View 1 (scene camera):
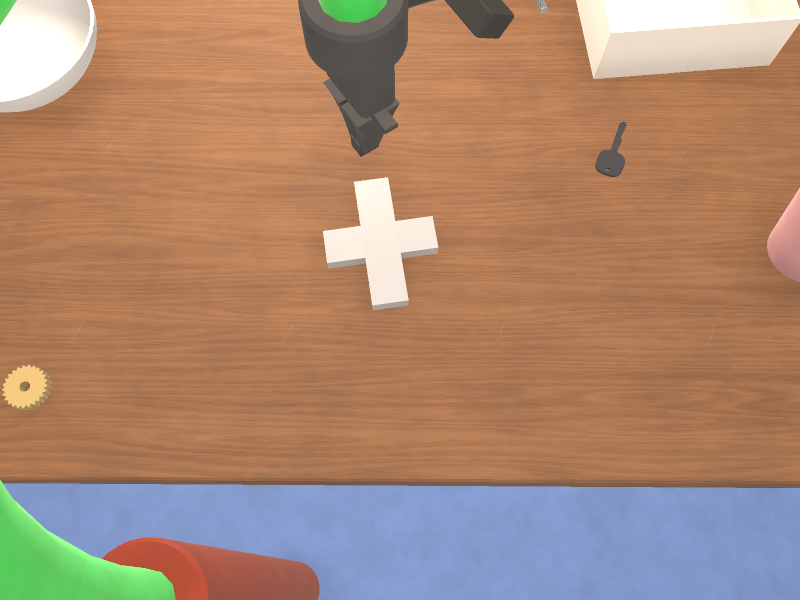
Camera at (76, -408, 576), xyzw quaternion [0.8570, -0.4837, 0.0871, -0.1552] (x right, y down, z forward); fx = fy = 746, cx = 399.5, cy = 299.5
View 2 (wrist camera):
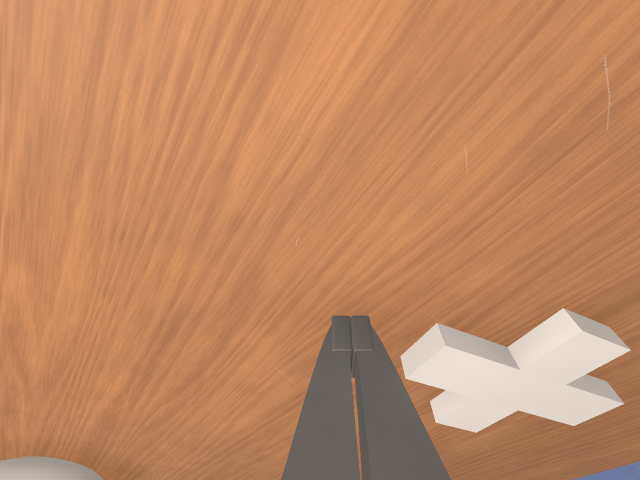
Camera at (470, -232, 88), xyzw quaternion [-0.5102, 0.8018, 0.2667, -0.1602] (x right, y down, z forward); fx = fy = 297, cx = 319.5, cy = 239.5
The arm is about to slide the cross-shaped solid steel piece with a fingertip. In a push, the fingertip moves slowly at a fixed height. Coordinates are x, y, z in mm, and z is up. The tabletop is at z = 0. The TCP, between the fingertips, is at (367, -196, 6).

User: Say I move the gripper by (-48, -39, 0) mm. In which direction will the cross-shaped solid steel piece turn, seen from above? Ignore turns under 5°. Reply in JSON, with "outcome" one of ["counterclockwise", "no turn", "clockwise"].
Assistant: {"outcome": "no turn"}

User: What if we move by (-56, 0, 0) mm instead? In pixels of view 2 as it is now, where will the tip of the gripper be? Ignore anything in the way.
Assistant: (387, 389)

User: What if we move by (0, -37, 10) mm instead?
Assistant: (442, 327)
